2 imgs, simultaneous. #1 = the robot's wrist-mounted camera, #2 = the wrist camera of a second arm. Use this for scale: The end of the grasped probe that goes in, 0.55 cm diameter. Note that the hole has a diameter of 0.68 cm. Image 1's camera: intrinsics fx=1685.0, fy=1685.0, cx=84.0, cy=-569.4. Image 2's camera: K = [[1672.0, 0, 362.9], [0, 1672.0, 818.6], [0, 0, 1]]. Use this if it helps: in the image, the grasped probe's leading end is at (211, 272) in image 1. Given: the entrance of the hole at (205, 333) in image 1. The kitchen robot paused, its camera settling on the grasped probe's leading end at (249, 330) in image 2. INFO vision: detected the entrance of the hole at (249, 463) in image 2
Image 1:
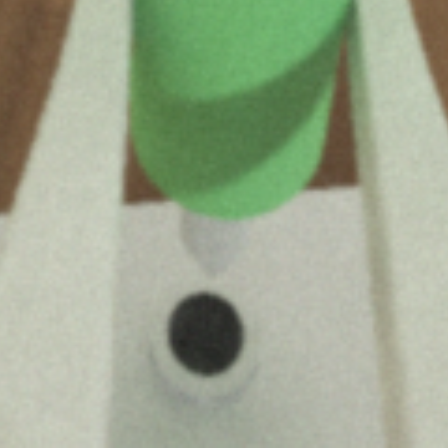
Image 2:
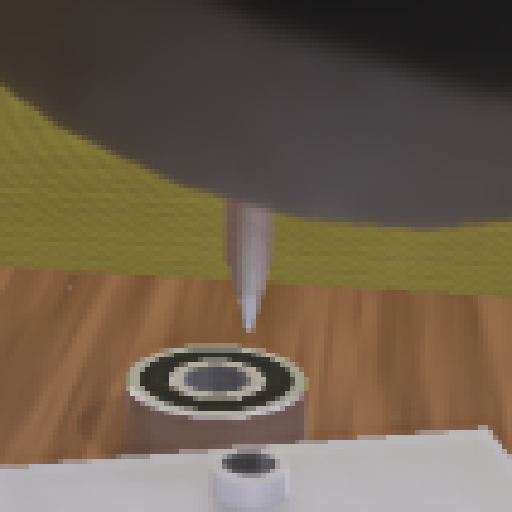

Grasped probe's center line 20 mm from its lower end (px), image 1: (222, 161)
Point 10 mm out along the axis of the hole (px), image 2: (250, 386)
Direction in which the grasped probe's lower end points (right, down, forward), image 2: [-0.03, 0.84, 0.54]
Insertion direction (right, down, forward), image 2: [-0.05, 0.79, 0.61]
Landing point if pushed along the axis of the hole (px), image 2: (248, 463)
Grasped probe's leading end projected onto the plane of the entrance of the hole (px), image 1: (204, 333)
